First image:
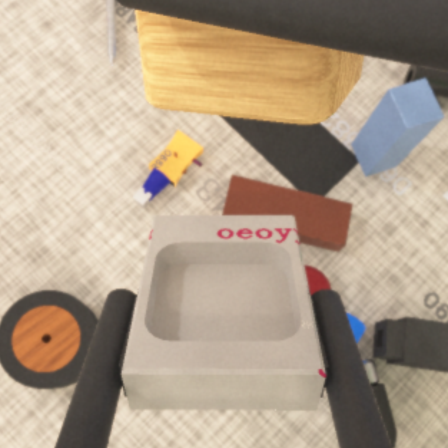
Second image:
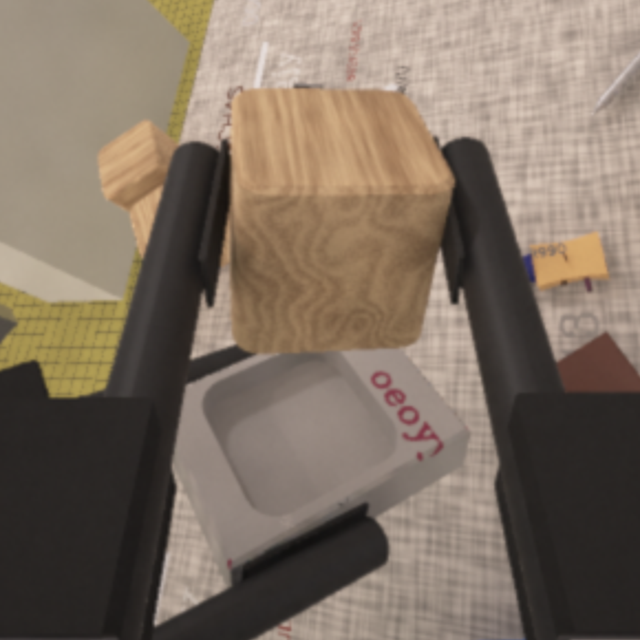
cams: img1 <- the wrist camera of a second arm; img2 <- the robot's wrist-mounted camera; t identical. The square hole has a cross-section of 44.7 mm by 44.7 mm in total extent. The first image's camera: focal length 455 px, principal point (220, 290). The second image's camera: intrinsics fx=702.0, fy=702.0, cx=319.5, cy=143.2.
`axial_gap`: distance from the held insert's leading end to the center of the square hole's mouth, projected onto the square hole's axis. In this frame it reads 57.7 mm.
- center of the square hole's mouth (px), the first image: (223, 285)
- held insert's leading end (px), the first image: (258, 91)
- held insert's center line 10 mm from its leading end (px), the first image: (260, 40)
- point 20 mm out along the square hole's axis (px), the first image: (223, 232)
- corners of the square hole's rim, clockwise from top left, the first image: (158, 242), (288, 242), (305, 341), (140, 340)
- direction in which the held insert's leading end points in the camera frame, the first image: [0.02, 0.79, 0.61]
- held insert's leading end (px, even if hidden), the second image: (318, 287)
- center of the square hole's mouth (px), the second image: (298, 418)
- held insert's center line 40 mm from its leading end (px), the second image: (335, 133)
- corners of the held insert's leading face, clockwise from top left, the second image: (232, 236), (382, 234), (420, 346), (238, 354)
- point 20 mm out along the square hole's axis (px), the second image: (298, 371)
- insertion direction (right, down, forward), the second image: [-0.02, 0.83, 0.56]
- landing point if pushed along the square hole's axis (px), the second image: (314, 439)
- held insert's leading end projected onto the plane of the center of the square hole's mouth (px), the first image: (248, 284)
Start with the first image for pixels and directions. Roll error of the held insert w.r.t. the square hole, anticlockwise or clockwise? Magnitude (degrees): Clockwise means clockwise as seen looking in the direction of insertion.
clockwise, 23 degrees
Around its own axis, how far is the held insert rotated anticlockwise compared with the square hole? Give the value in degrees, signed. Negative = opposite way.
-23
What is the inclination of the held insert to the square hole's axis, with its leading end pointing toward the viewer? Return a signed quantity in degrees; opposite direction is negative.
5
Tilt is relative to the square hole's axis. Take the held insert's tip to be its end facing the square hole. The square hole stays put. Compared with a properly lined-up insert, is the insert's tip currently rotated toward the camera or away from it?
The tip is rotated 5° toward the camera.
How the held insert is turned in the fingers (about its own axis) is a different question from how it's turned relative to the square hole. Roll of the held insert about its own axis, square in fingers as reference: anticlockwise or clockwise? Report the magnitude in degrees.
anticlockwise, 8 degrees
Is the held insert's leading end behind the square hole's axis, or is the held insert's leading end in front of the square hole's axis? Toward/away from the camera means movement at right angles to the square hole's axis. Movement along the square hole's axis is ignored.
behind
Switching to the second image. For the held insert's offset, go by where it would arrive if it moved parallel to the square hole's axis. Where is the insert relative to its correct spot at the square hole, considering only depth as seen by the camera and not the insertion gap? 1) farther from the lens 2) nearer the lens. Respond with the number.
2
